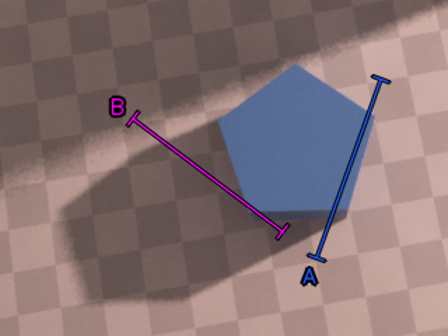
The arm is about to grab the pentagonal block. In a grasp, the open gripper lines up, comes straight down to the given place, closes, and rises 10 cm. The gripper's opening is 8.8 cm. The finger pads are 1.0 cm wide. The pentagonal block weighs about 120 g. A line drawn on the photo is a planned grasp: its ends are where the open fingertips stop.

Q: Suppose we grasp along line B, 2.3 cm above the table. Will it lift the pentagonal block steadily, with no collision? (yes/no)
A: no
